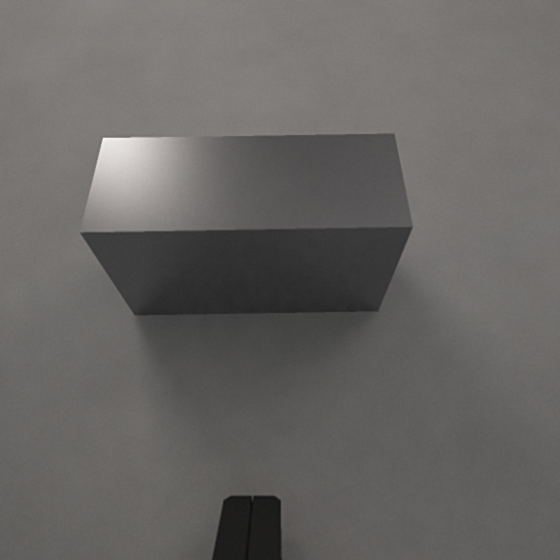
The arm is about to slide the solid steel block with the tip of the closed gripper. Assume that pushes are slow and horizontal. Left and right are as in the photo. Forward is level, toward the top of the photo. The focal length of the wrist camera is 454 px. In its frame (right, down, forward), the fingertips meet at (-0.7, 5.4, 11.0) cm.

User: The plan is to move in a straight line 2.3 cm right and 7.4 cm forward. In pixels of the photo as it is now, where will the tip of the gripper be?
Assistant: (329, 247)

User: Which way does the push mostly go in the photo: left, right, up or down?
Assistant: up

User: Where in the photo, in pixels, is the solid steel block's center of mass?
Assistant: (253, 232)

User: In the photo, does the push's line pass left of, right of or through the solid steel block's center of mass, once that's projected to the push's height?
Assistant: Right of it

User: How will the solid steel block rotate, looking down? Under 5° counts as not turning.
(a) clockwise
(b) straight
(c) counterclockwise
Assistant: c
